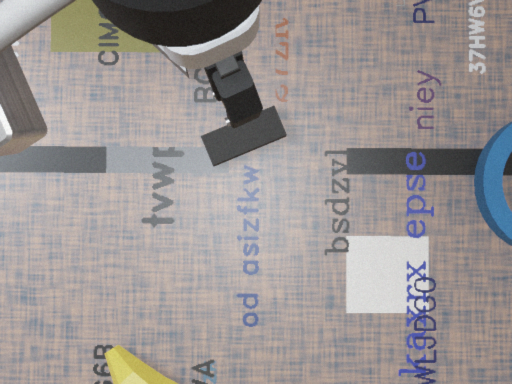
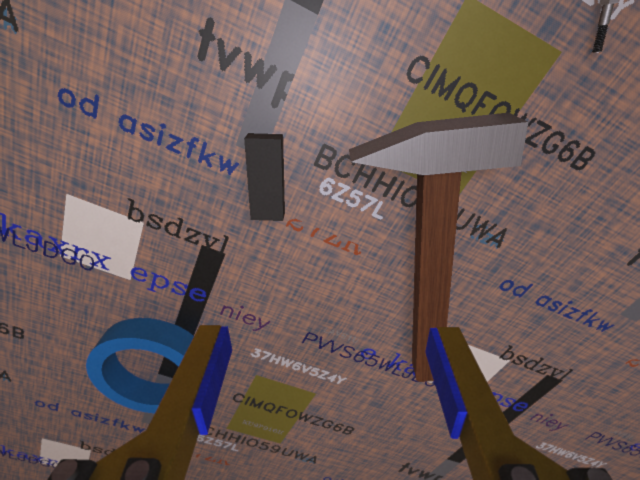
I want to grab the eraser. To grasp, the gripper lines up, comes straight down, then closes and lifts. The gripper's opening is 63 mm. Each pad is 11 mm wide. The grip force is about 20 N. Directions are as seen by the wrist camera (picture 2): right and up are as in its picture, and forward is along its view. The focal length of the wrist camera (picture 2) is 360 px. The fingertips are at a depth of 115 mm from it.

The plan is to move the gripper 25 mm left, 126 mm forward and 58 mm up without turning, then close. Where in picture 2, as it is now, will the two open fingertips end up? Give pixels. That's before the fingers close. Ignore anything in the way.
(240, 200) and (334, 200)

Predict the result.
The fingers miss it, and close on air.

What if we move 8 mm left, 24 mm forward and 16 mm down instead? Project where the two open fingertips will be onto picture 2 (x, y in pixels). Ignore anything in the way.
(224, 362) and (387, 363)

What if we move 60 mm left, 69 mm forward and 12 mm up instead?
(146, 277) and (268, 277)

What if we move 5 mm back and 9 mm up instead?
(226, 314) and (432, 315)

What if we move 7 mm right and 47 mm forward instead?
(272, 309) and (412, 310)
